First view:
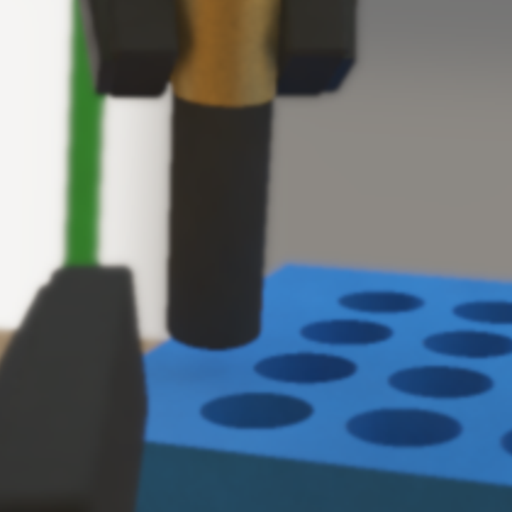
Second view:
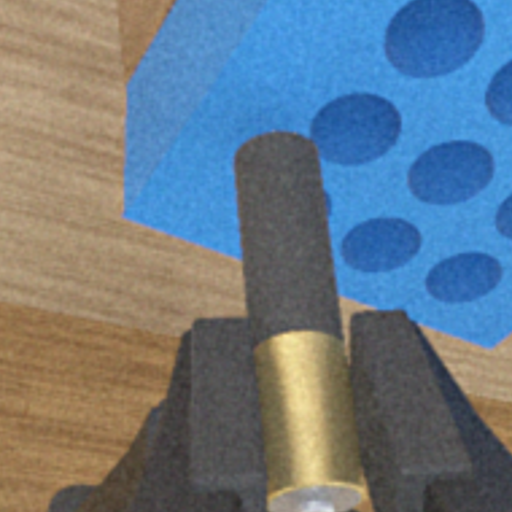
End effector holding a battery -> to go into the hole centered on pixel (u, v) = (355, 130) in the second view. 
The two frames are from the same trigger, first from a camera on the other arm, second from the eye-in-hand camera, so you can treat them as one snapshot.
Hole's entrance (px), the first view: [305, 367]
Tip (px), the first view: [213, 331]
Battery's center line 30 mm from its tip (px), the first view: [224, 60]
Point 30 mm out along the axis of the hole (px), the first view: [306, 96]
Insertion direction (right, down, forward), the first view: [-0.02, 0.96, 0.28]
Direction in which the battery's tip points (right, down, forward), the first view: [-0.08, 0.90, 0.43]
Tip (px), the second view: [275, 156]
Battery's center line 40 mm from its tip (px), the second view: [310, 466]
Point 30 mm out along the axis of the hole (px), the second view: [387, 318]
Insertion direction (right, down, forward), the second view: [-0.06, -0.81, 0.58]
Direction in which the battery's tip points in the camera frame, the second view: [-0.09, -0.90, 0.43]
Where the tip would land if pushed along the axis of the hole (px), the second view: [273, 131]
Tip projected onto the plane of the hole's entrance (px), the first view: [213, 372]

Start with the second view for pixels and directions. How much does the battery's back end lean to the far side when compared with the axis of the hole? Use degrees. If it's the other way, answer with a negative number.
10

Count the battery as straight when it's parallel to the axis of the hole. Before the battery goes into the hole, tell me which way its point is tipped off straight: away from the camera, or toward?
Toward

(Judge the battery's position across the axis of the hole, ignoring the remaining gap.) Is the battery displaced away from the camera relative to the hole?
No

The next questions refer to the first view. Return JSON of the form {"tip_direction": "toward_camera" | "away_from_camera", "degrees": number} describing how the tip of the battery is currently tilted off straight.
{"tip_direction": "away_from_camera", "degrees": 9}

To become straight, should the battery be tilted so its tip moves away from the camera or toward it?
It should be tilted so its tip moves toward the camera.

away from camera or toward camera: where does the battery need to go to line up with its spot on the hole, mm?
away from camera, 1 mm

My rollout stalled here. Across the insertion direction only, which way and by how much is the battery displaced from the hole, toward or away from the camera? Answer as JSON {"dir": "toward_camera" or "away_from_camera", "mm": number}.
{"dir": "toward_camera", "mm": 1}
